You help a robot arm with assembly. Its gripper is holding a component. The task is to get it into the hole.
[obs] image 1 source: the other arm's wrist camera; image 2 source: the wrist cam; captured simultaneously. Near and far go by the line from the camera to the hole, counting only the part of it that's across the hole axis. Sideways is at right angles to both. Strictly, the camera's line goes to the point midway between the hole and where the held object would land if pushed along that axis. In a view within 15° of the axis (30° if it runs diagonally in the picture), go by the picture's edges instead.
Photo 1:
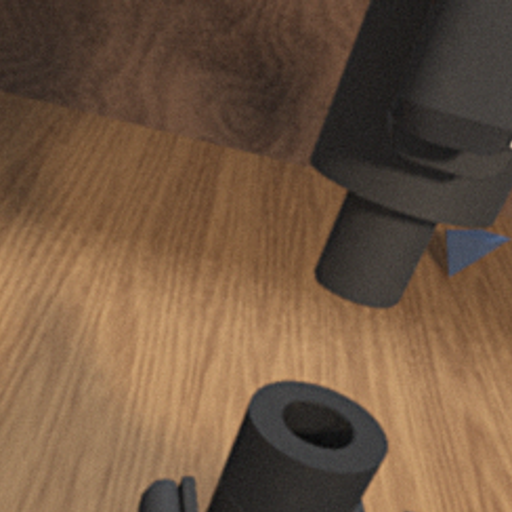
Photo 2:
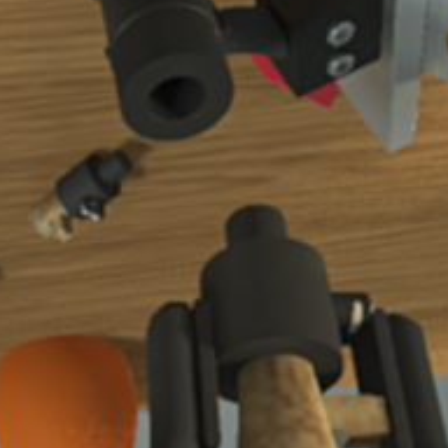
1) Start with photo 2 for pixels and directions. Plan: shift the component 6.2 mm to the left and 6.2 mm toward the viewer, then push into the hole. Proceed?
No. Tilt the component's rear end 5.7° to the right and 3.3° away from the viewer, pivoting on its tip. Then make that move, and push it straight in.
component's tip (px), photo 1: [354, 288]
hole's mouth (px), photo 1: [318, 423]
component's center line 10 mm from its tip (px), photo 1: [404, 180]
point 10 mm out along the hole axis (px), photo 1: [352, 352]
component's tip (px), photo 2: [254, 223]
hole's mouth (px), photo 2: [177, 99]
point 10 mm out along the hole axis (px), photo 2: [189, 150]
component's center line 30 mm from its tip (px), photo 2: [281, 416]
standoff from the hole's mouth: 20.3 mm
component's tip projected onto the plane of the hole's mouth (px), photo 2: [225, 117]
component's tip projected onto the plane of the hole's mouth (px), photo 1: [280, 453]
